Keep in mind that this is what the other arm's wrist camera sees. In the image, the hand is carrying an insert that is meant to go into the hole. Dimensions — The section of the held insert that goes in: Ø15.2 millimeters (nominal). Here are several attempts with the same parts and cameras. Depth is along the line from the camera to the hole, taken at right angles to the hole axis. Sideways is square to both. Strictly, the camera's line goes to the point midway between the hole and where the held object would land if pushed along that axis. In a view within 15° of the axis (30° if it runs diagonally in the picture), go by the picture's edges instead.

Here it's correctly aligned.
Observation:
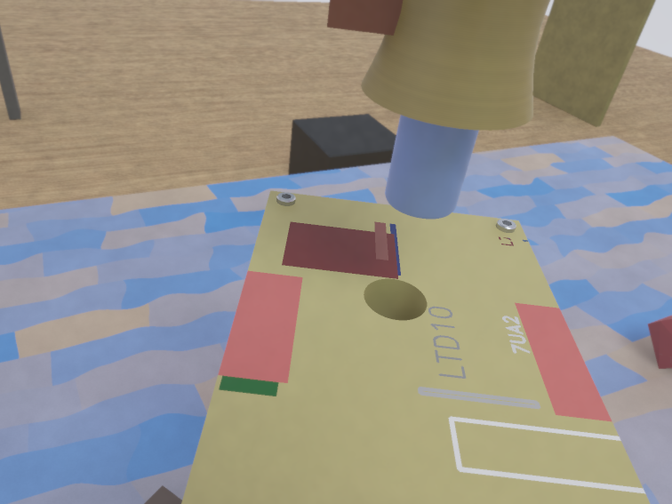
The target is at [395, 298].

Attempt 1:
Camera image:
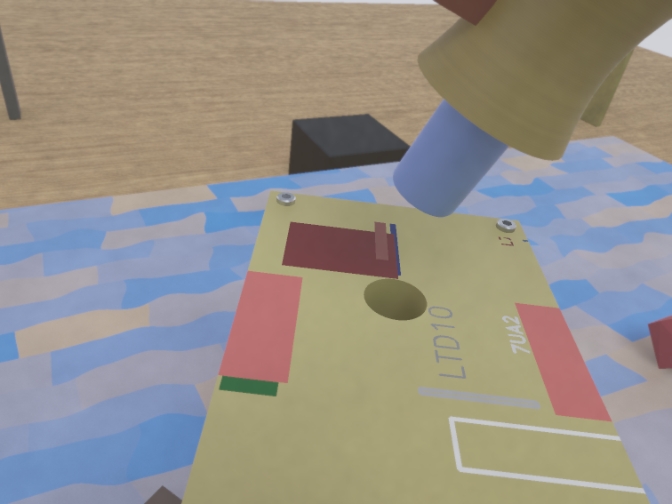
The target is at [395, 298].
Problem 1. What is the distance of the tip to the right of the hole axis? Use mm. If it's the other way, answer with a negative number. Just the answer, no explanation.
0
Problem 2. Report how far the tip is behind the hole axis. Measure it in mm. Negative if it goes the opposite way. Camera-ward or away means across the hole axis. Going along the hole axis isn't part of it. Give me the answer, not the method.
0
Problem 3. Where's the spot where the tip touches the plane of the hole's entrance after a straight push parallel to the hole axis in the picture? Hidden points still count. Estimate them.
[395, 298]
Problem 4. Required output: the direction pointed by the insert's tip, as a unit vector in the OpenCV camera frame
[-0.44, 0.64, 0.63]

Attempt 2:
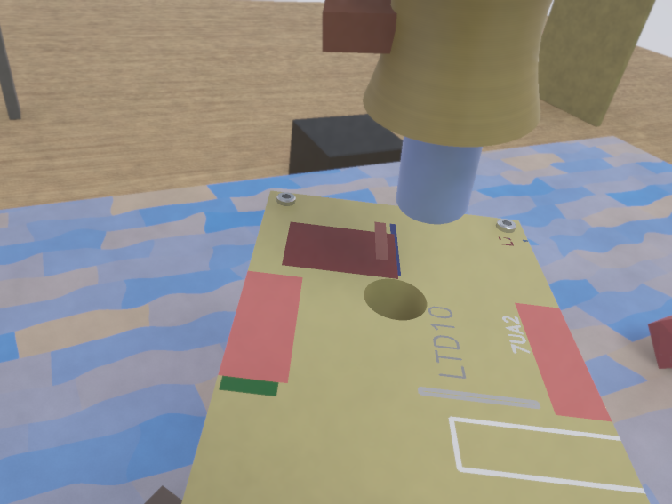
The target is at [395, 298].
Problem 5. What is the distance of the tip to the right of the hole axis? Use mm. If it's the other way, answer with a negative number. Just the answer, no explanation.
2
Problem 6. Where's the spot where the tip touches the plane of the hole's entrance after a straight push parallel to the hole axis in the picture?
[405, 299]
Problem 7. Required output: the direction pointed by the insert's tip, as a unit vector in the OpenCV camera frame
[0.00, 0.74, 0.67]

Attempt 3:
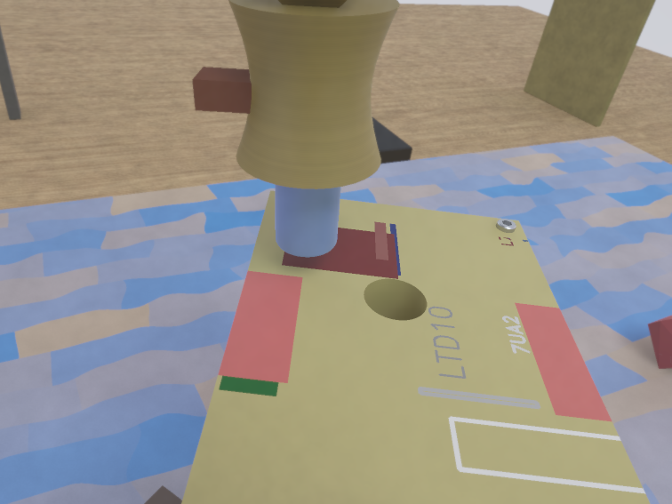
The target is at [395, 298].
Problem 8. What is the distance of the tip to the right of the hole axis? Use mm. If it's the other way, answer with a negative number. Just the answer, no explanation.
-24
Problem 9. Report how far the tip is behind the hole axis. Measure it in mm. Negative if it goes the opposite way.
6
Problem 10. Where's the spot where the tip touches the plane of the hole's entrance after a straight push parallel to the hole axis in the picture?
[303, 266]
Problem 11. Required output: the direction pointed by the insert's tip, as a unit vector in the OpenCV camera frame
[-0.04, 0.81, 0.59]

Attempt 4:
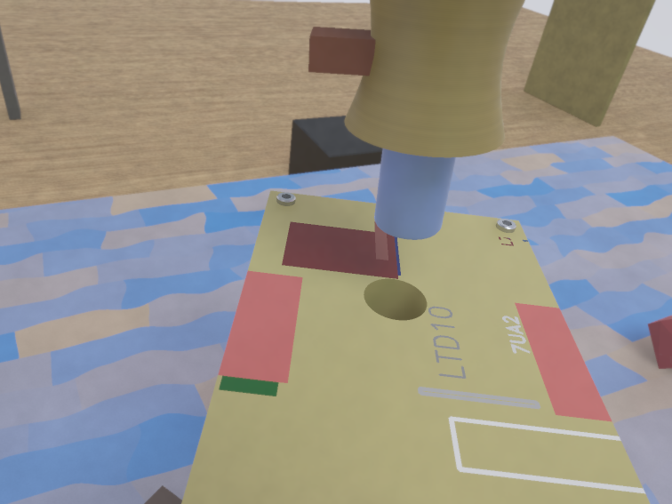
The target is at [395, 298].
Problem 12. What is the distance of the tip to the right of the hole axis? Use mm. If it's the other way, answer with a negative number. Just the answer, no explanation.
-1
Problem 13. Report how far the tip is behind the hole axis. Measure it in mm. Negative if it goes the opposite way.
3
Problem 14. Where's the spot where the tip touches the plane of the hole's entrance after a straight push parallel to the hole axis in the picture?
[391, 289]
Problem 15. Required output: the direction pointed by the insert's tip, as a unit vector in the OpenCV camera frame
[-0.04, 0.82, 0.57]

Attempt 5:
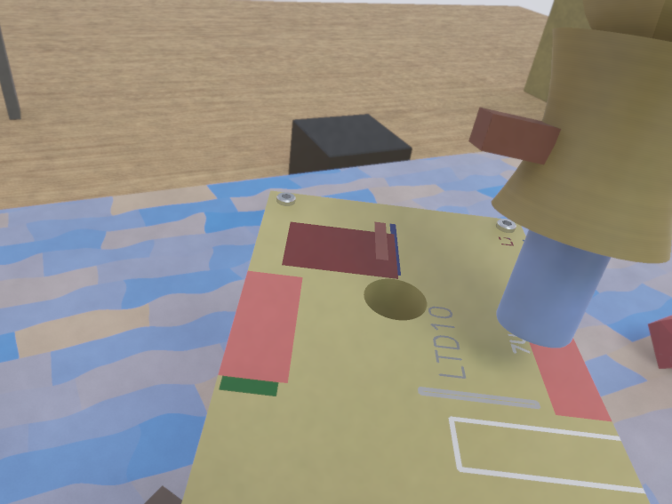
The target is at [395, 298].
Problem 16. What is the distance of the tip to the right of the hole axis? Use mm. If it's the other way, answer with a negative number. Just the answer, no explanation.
30
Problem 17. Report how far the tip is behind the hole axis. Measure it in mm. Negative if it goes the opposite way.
-8
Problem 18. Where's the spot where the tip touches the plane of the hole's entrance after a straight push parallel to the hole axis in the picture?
[514, 364]
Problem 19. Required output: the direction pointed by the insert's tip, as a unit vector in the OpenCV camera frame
[-0.20, 0.89, 0.40]

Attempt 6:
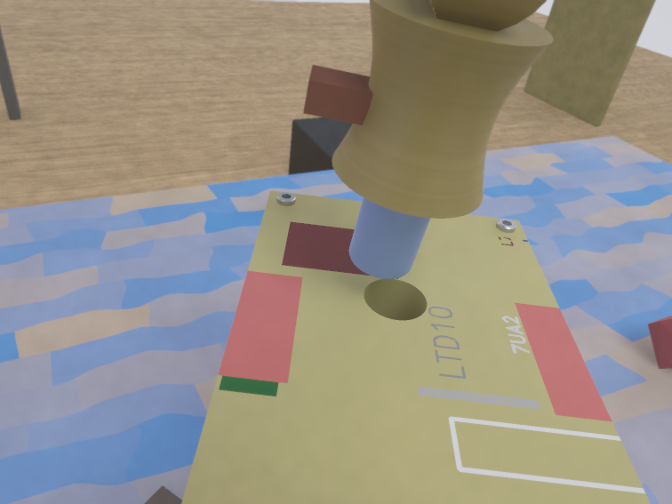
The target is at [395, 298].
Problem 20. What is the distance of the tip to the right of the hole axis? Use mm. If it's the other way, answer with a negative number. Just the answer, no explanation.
-6
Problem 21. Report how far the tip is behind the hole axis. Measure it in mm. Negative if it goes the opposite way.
0
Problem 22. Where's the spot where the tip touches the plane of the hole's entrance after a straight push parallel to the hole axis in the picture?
[372, 292]
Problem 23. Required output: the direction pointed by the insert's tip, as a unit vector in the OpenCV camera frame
[-0.18, 0.77, 0.61]

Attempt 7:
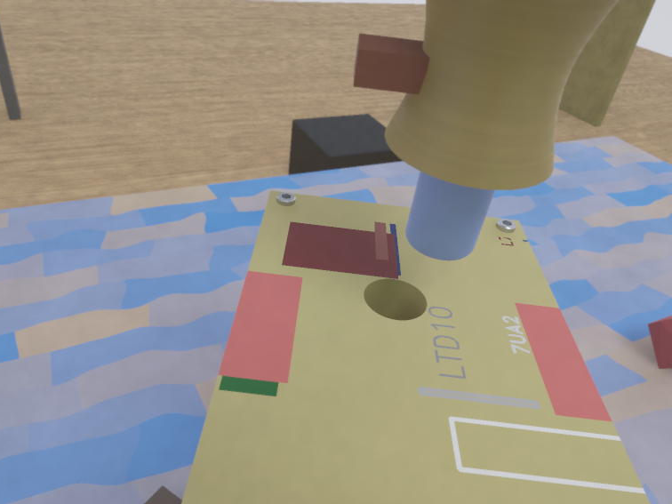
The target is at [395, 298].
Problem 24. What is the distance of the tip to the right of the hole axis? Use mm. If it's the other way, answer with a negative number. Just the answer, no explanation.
6
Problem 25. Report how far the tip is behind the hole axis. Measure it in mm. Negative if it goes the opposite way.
-1
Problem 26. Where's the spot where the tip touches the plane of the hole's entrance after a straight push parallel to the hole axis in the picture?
[419, 306]
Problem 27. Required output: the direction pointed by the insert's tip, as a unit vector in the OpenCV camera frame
[-0.09, 0.76, 0.64]
